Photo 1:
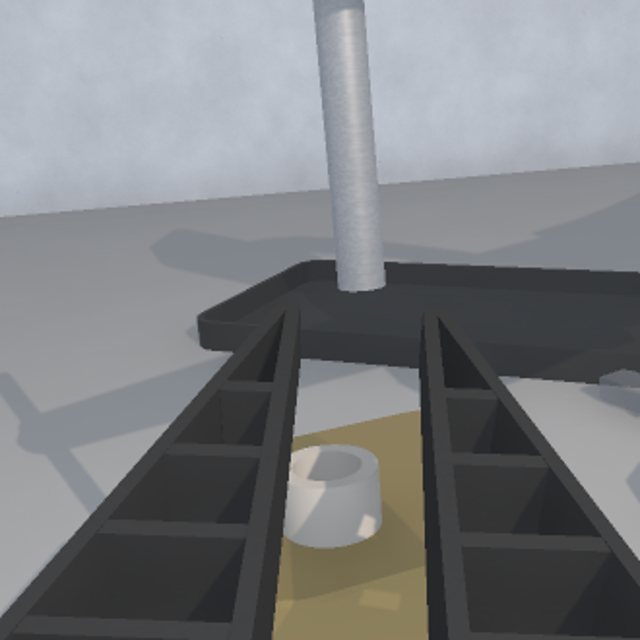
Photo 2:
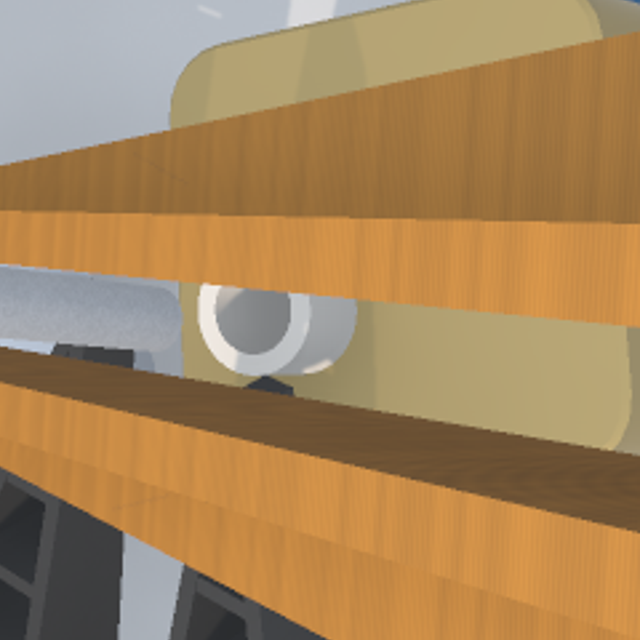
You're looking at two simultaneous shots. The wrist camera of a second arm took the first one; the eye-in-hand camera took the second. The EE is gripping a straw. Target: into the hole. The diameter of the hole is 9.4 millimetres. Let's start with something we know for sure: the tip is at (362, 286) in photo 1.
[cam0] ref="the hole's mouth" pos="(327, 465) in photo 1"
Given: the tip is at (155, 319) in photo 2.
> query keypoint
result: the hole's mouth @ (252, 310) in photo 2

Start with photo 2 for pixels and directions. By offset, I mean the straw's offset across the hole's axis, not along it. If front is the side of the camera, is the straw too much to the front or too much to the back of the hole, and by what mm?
Too much to the front, 6 mm.

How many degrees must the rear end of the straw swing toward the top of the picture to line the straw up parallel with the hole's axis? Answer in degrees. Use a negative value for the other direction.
-4
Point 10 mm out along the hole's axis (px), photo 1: (321, 395)
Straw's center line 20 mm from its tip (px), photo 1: (348, 125)
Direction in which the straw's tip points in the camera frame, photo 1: [0.09, 0.96, 0.27]
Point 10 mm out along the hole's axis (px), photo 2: (193, 309)
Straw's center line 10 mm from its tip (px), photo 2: (84, 311)
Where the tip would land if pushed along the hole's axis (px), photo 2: (304, 319)
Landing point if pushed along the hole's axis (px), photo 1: (372, 459)

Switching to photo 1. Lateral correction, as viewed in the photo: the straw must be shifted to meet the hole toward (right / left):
Left

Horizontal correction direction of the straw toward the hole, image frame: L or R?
L
